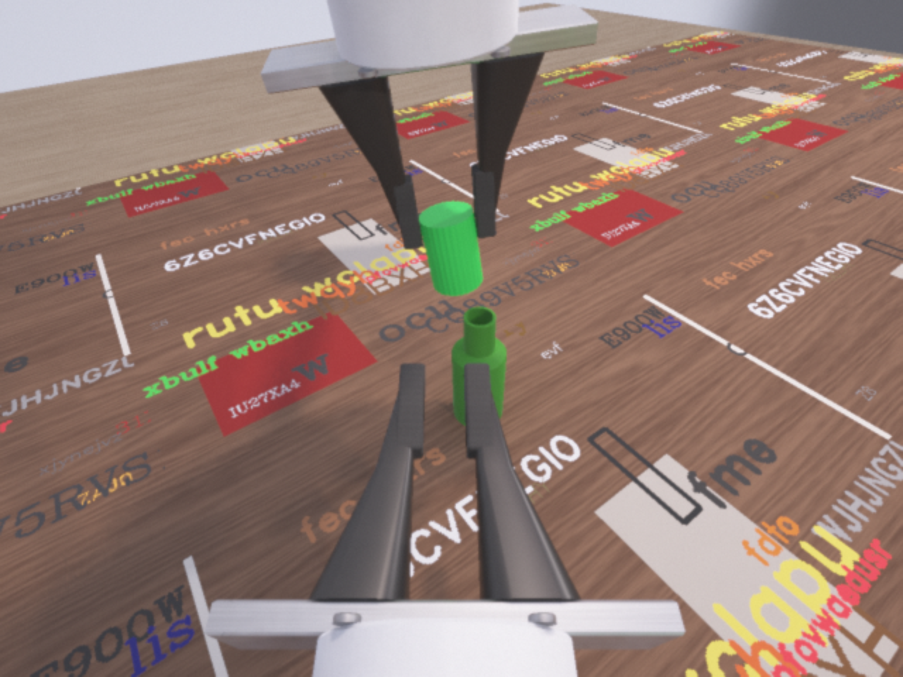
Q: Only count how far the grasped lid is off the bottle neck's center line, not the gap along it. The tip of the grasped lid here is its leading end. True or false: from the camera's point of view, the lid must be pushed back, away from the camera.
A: False

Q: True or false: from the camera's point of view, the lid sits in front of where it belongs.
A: False

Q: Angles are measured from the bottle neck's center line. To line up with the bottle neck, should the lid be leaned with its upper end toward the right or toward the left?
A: Its upper end should be leaned toward the right.

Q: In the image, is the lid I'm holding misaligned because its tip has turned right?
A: Yes

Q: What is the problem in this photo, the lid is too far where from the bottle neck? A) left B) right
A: A

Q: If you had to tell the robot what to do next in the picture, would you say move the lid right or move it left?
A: I'd say move it right.

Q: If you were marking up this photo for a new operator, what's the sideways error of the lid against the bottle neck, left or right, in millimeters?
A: Left, 9.1 mm
